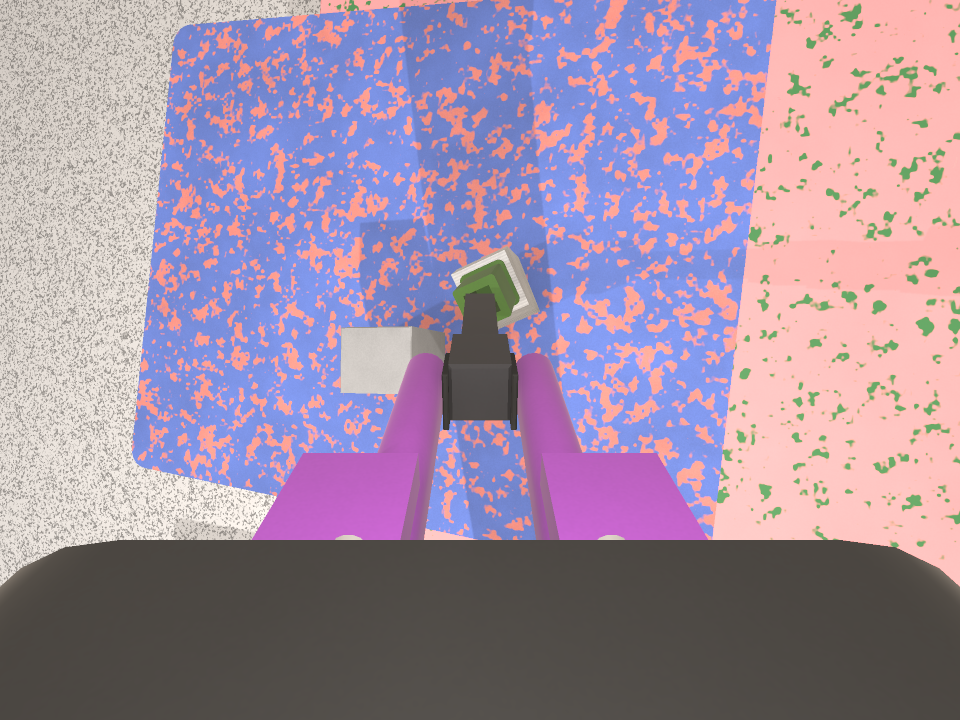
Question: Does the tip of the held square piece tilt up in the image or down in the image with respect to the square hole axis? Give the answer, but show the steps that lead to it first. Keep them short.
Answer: Tip at (479, 307)
50 mm back along its center line: (479, 342)
If it were straight, that would be at (462, 336)
The difference has a component of 5.5 px down in the image
At about 2.53 px/mm, that's 5.5 / 2.53 = 2.2 mm
Its back end leans asin(2.2 / 50) = 3° that way, so its tip points up in the image
So: Up
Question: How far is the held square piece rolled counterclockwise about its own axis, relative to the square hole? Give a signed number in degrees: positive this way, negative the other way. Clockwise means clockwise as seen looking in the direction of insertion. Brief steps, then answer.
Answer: Across its tip, its midline runs from (465, 307) to (494, 307)
Matched to the square hole, that would run from (467, 313) to (492, 301)
So it's rolled about 26° clockwise
So: -26
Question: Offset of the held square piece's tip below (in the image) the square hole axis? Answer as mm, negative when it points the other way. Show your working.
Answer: Tip at (479, 307), square hole at (481, 303)
Gap along the axis ≈ 7.7 mm
Pushed straight in, it lands at (482, 303)
Its miss has a component of 0.1 px down in the image
Scale that way ≈ 2.03 px/mm
Offset = 0.1 / 2.03 = 0.0 mm
So: 0.0
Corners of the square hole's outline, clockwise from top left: (463, 296), (488, 284), (500, 310), (475, 321)
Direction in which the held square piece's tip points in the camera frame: [0.00, -0.36, 0.93]
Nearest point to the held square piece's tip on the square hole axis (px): (479, 307)
